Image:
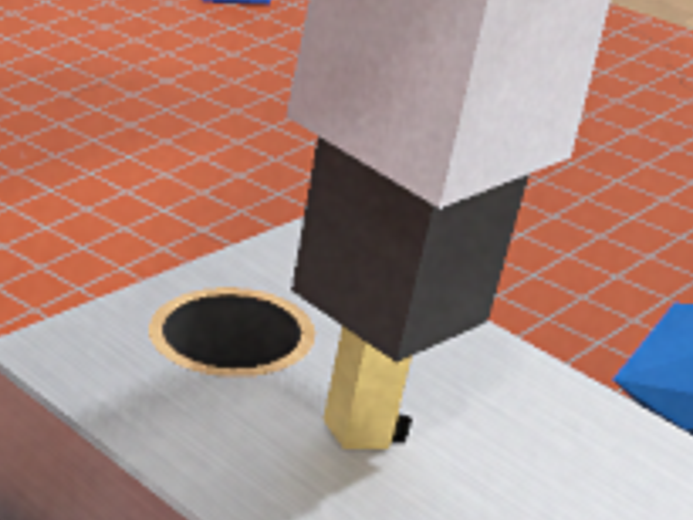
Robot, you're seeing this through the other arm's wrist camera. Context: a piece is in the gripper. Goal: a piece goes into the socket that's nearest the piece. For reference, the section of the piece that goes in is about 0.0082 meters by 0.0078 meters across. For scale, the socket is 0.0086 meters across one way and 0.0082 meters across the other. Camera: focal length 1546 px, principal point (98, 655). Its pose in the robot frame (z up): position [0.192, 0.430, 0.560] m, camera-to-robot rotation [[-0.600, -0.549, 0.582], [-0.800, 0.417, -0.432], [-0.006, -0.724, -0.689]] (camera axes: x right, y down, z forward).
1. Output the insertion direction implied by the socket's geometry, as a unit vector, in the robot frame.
[0.00, 0.00, -1.00]
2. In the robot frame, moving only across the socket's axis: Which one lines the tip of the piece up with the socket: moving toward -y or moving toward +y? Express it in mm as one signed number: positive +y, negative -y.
-2.5
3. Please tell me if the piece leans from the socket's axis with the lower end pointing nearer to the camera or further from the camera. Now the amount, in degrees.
1° further
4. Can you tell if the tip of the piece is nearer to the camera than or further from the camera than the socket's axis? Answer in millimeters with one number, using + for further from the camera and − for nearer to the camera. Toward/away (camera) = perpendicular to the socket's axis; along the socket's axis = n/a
-1.9
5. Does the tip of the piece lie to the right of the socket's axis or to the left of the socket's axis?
Left
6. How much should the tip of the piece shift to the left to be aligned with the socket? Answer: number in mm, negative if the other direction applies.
-1.6
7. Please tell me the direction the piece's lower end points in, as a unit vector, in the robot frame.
[0.06, 0.04, -1.00]
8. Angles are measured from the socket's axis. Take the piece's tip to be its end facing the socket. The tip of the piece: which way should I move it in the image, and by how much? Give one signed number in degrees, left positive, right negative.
-4°
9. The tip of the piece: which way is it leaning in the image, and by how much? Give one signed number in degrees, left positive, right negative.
4°
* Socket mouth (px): (376, 425)
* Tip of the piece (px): (360, 430)
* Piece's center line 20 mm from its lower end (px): (396, 271)
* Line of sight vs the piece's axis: 54°
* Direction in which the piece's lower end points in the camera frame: [-0.06, 0.70, 0.71]
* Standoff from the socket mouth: 0.4 mm
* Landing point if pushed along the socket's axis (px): (360, 433)
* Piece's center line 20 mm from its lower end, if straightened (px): (382, 267)
